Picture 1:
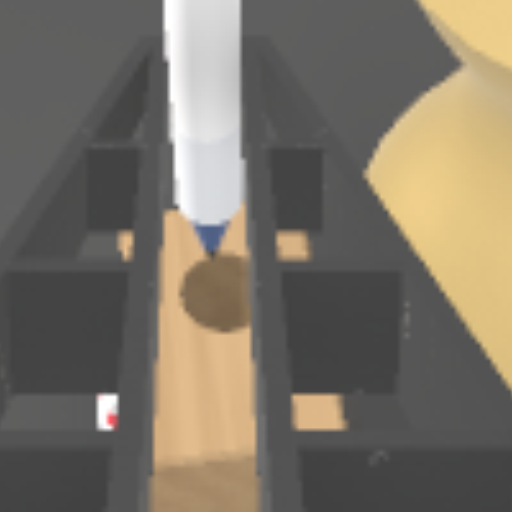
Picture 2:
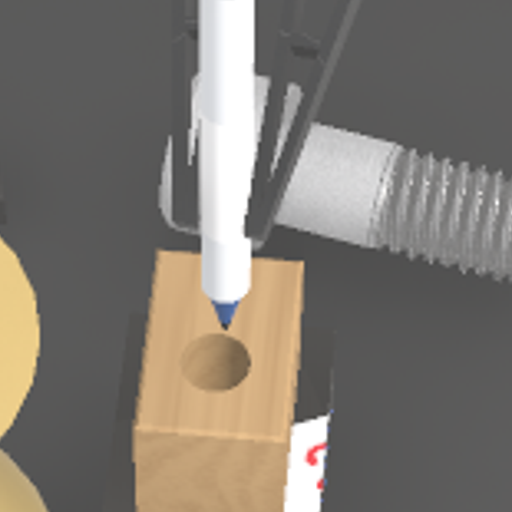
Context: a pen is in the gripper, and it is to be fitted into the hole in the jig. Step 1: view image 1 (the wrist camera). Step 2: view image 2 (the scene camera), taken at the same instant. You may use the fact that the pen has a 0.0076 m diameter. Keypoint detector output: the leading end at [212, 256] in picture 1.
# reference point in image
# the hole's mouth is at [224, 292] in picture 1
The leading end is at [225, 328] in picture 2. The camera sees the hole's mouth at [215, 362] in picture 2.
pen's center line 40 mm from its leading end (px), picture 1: [203, 46]
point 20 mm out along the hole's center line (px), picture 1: [221, 201]
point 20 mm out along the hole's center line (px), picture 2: [215, 292]
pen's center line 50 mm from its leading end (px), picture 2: [226, 136]
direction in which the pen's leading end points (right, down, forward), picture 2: [0.03, 0.57, 0.82]
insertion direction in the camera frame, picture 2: [0.02, 0.57, 0.82]
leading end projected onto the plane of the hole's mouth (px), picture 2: [225, 360]
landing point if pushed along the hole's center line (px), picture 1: [213, 297]
